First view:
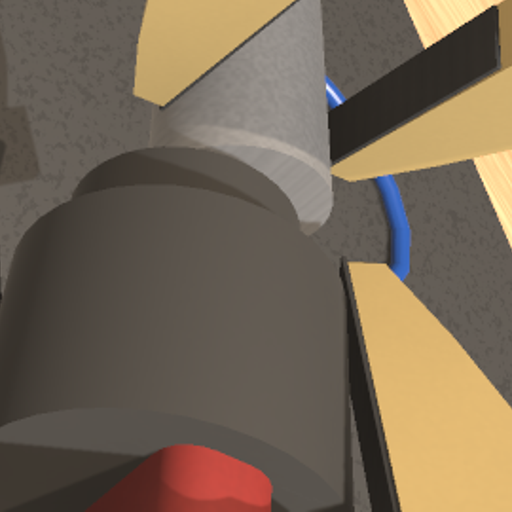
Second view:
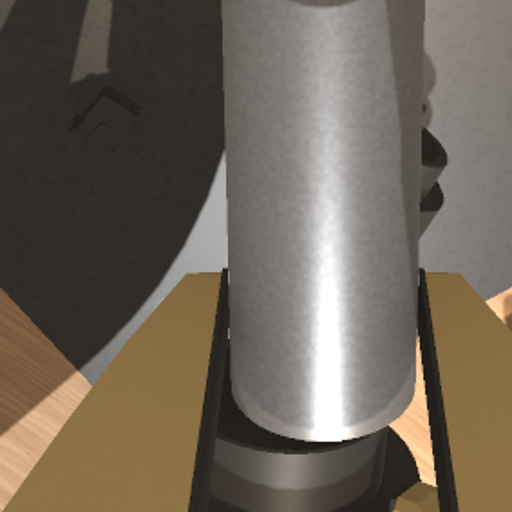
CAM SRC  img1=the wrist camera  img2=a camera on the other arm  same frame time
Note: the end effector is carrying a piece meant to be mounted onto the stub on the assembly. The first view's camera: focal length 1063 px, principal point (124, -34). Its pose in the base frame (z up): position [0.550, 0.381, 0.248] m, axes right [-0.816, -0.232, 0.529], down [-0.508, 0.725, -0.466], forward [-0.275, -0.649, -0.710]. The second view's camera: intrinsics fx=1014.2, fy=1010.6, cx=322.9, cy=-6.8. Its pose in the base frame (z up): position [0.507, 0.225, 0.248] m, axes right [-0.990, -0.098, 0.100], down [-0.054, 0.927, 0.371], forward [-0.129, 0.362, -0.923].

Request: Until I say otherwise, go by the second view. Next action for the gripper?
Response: Swing the piece's rear end 6° right and 5° to the far side, pivoting on its leading end. Move the piece 5.1 mm right and 3.9 mm to the near side. Then guide it straight on.
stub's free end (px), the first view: (237, 201)
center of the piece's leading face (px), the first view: (183, 227)
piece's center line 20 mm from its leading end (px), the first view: (166, 376)
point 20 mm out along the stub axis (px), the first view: (235, 359)
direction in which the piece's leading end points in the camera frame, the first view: [0.13, -0.59, 0.80]
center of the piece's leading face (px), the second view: (282, 386)
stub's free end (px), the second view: (323, 380)
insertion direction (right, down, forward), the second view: [0.00, -0.97, -0.24]
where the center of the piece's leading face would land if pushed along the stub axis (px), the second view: (282, 361)
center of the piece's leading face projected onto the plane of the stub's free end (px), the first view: (184, 201)
